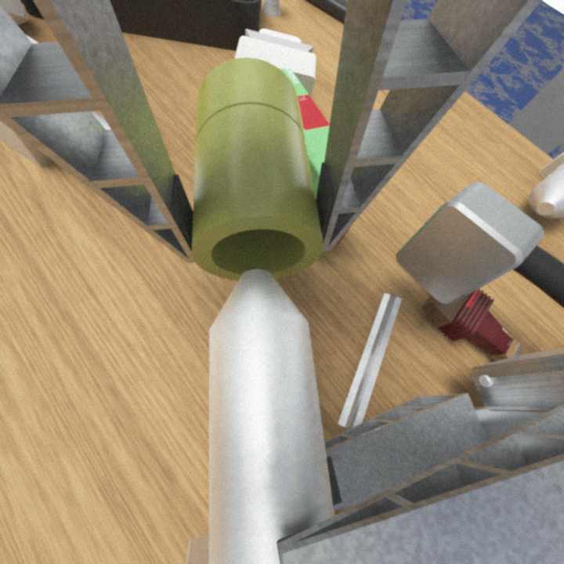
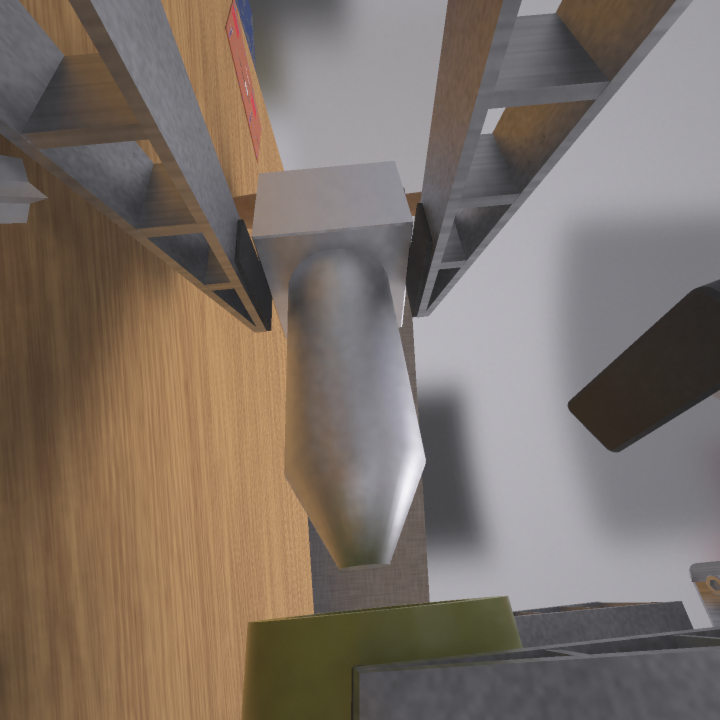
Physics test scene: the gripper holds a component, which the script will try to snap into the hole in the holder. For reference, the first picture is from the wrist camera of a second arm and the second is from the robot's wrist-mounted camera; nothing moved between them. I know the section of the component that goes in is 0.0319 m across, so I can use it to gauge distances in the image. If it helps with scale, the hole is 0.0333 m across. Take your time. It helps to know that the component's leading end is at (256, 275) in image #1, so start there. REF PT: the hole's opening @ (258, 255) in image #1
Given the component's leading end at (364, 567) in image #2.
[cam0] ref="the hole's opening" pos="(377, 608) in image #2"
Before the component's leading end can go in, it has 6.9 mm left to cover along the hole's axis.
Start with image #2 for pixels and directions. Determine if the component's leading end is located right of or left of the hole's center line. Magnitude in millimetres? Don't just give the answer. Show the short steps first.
Leading end at (364, 567), hole at (377, 608)
Gap along the axis ≈ 6.9 mm
Pushed straight in, it lands at (368, 609)
Its miss has a component of 9.6 px left
Scale that way ≈ 5.41 px/mm
Offset = 9.6 / 5.41 = 1.8 mm
So: 1.8 mm left
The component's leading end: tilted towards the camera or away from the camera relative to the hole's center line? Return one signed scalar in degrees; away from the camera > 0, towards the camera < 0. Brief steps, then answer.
If it were straight, the component would be seen about 94° from end-on
It's seen about 94° from end-on
Its rear end leans 94 - 94 = 0°
So: 0
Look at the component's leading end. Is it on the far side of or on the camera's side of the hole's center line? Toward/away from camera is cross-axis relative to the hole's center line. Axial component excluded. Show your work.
Image #2: leading end at (364, 567), hole at (377, 608)
Image #1: leading end at (256, 275), hole at (258, 255)
Let g be the gap along the axis, d the offset away from image #2's camera, and s the offset to the right in image #2
s ≈ -1.8 mm
In image #2 it looks 6.9 mm out along the axis: 1.0 g + 0.01 d = 6.9
In image #1 it looks -1.5 mm across the axis (right is positive): -0.98 d + 0.19 s = -1.5
Solving: g = 6.9 mm, d = 1.2 mm
So: far side
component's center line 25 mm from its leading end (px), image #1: (260, 346)
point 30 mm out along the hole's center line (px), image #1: (264, 339)
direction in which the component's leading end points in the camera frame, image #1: [-0.09, -0.92, 0.37]
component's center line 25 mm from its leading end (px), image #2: (353, 446)
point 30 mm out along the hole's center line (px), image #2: (361, 451)
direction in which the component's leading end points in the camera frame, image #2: [0.09, 0.83, -0.56]
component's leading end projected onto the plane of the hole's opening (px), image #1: (255, 258)
